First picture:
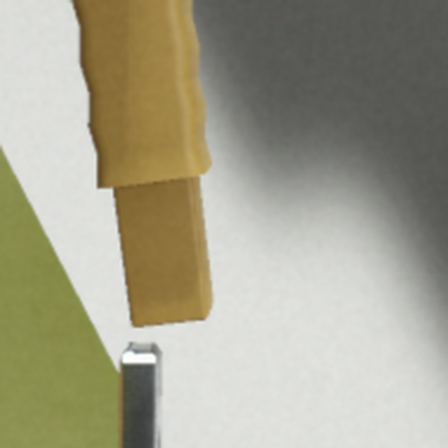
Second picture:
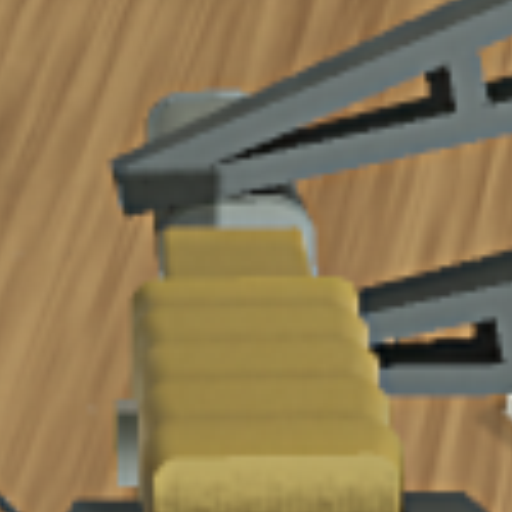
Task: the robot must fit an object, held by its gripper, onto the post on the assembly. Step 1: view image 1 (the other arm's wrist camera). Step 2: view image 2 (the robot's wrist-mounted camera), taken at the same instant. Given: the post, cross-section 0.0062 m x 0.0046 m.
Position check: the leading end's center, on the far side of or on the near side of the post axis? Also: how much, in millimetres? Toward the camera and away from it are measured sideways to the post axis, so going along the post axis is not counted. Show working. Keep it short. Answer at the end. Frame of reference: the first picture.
The first picture: leading end at [173, 315], post at [141, 346]
The second picture: leading end at [230, 283], post at [252, 320]
Let g be the gap along the axis, d the offset away from the first picture's camera, and s the offset to the right in the first picture
s ≈ 3.7 mm
In the first picture it looks 3.5 mm out along the axis: 0.98 g + 0.21 d = 3.5
In the second picture it looks -0.9 mm across the axis (right is positive): -0.99 d + 0.14 s = -0.9
Solving: g = 3.3 mm, d = 1.4 mm
=> 1.4 mm to the far side

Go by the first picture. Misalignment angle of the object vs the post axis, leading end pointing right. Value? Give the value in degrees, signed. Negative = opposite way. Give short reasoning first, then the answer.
Leading end at [173, 315]
30 mm back along its center line: [140, 45]
If it were straight, that would be at [177, 42]
The difference has a component of 37.5 px left
At about 9.19 px/mm, that's 37.5 / 9.19 = 4.1 mm
Its back end leans asin(4.1 / 30) = 8° that way, so its leading end points right
=> 8

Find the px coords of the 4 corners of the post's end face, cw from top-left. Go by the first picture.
[129, 341], [157, 341], [154, 350], [124, 350]

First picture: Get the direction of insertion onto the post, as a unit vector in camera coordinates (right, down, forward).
[0.01, 0.95, 0.31]

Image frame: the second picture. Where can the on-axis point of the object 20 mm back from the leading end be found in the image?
[247, 381]

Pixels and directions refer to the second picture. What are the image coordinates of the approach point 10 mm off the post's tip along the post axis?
[259, 349]

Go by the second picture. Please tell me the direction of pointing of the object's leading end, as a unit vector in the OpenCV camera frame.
[-0.05, -0.39, 0.92]

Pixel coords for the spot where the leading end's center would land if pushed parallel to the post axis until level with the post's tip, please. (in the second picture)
[228, 274]

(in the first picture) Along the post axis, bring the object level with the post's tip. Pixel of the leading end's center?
[173, 343]

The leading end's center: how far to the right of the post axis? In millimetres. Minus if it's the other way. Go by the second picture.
-1.8

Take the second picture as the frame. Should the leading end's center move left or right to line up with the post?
Right
